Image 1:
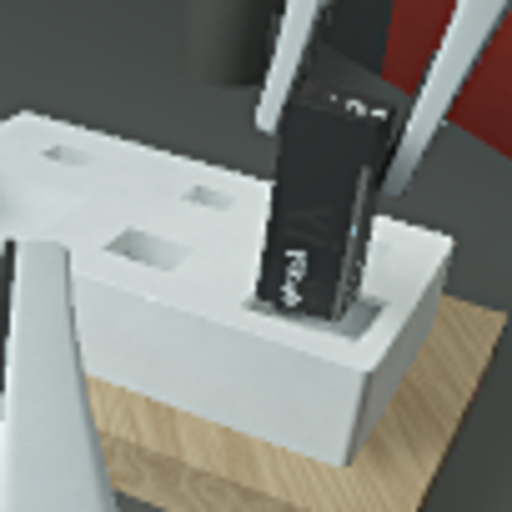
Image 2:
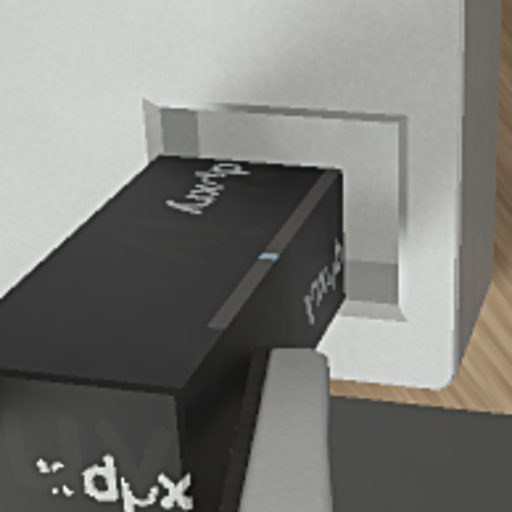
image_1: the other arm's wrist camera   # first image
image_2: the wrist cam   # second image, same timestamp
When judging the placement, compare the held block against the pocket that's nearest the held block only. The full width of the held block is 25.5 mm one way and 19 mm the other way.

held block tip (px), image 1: [306, 298]
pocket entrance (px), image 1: [316, 304]
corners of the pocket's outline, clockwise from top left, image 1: [280, 269], [383, 302], [356, 342], [247, 305]
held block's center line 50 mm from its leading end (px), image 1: [336, 137]
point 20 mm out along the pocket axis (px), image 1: [328, 242]
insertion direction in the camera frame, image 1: [-0.07, 0.89, 0.45]
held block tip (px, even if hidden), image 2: [254, 226]
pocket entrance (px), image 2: [277, 212]
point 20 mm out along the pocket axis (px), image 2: [230, 272]
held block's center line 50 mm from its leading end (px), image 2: [106, 408]
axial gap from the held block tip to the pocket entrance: 2 mm
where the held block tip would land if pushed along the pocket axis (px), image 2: [258, 221]
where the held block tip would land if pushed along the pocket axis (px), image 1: [305, 303]
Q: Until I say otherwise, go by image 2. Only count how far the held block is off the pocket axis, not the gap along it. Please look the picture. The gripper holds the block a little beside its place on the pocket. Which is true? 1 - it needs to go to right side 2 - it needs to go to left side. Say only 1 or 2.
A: 1
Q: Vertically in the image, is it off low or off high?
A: Low
